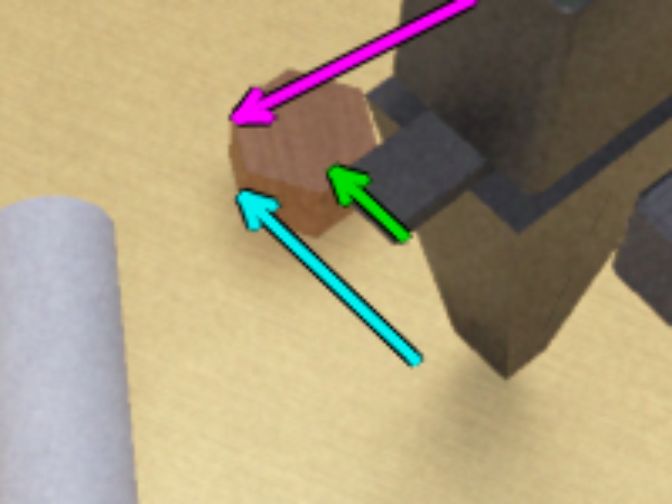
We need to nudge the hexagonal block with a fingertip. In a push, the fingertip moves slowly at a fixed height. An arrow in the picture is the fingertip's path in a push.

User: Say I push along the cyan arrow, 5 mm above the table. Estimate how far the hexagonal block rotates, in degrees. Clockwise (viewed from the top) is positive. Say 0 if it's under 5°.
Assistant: 49
